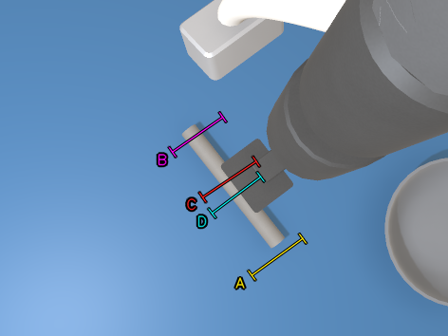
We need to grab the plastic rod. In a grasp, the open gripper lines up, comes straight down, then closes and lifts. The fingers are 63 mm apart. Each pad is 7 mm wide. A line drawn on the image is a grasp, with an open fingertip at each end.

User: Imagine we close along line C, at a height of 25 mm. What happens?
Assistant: The fingers miss it, and close on air.
